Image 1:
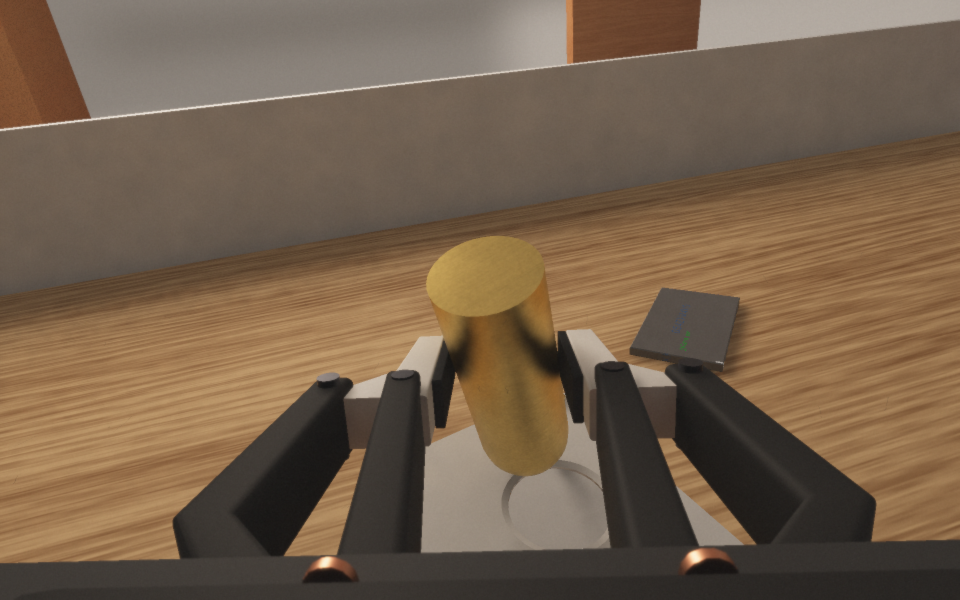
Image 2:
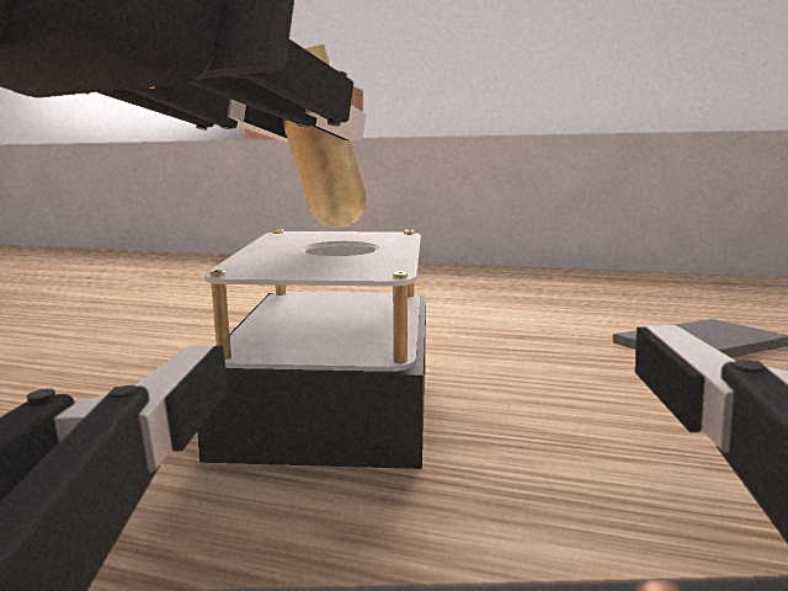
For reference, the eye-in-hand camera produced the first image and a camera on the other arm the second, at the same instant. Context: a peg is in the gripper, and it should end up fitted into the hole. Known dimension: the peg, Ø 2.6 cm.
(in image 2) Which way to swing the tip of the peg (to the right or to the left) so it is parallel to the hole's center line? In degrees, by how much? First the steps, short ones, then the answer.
Tip at (345, 225)
30 mm back along its center line: (325, 159)
If it were straight, that would be at (343, 156)
The difference has a component of 17.9 px to the left
At about 2.33 px/mm, that's 17.9 / 2.33 = 7.7 mm
Its rear end leans asin(7.7 / 30) = 15° that way, so its tip points to the right
Answer: left, 15°
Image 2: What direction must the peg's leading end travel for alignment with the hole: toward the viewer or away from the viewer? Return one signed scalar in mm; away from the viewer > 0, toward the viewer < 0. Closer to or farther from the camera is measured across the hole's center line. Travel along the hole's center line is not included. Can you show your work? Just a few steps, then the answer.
Image 2: tip at (345, 225), hole at (340, 248)
Image 1: tip at (529, 452), hole at (558, 503)
Let g be the gap along the axis, d the offset away from image 2's camera, and s the offset to the right in image 2
s ≈ 2.4 mm
In image 2 it looks 9.9 mm out along the axis: 0.98 g + 0.19 d = 9.9
In image 1 it looks -9.7 mm across the axis (right is positive): -0.75 d + 0.67 s = -9.7
Solving: g = 7.2 mm, d = 15.1 mm
Answer: -15.1
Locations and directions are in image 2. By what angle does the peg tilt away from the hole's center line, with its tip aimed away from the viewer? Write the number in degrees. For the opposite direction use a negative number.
+4
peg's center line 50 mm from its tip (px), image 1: (502, 346)
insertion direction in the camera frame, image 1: [0.04, 0.86, 0.51]
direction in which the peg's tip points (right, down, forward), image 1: [0.20, 0.71, 0.67]
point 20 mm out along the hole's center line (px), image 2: (339, 200)
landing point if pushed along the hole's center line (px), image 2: (345, 241)
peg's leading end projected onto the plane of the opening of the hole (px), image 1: (529, 469)
